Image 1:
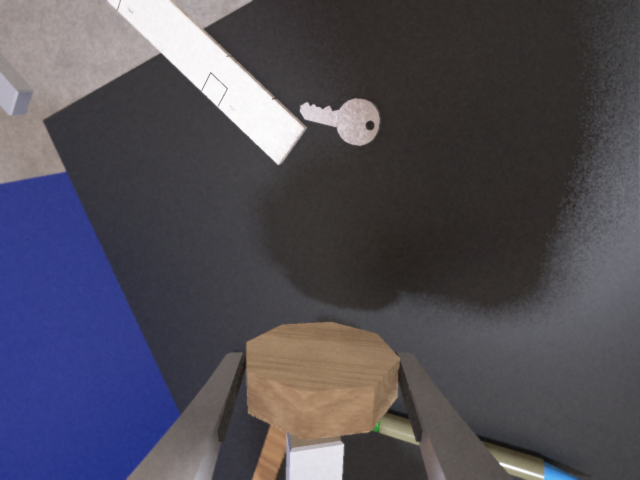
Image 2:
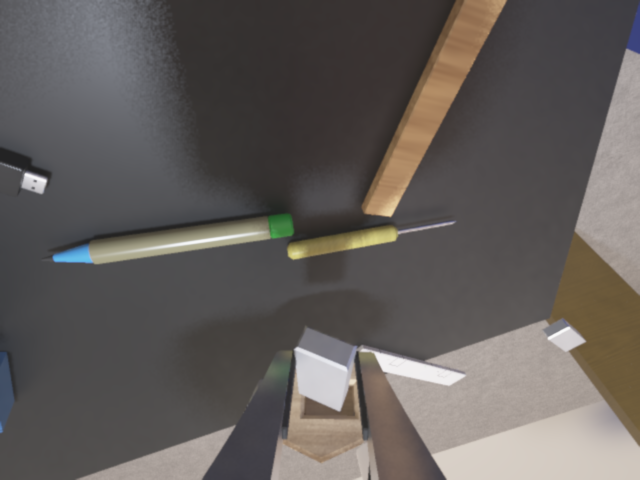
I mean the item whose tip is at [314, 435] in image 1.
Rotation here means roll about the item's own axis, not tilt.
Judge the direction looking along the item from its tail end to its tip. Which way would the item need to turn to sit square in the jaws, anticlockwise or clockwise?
Anticlockwise

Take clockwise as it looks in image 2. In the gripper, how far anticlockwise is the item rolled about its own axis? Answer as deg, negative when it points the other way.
-22

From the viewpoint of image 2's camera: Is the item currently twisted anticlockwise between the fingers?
No
